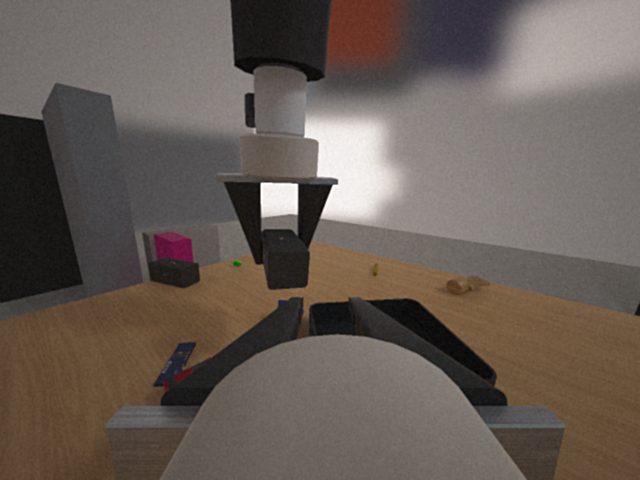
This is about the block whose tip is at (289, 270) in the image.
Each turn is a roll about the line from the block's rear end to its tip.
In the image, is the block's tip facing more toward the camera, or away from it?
Toward
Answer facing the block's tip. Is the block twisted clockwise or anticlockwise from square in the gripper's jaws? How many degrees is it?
2° clockwise
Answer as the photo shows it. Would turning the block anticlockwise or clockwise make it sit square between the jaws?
Anticlockwise
